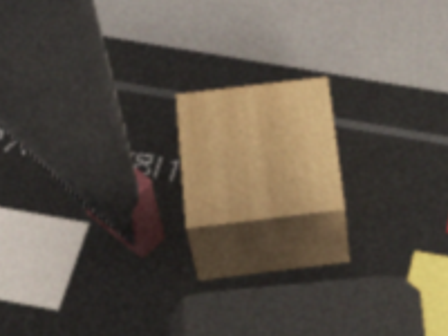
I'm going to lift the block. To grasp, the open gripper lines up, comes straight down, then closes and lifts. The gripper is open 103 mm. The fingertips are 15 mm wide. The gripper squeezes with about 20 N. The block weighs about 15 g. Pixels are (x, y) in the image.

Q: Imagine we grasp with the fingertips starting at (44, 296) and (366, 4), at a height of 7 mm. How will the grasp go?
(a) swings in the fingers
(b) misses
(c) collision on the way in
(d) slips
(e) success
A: d
